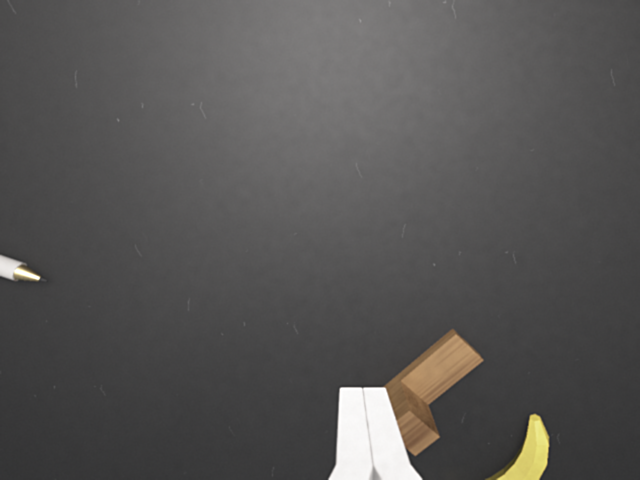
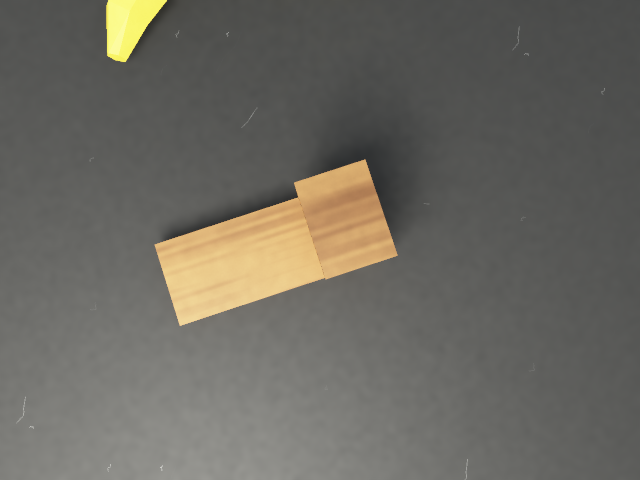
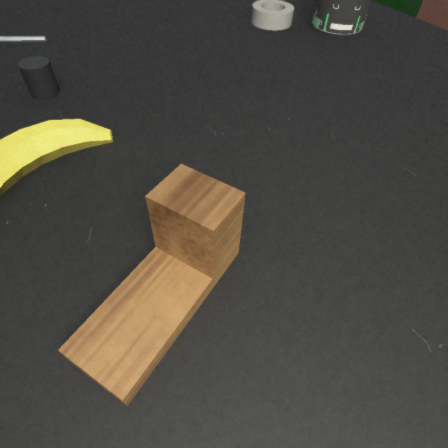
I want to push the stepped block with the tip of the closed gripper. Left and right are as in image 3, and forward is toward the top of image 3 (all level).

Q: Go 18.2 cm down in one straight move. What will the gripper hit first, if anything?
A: Nothing
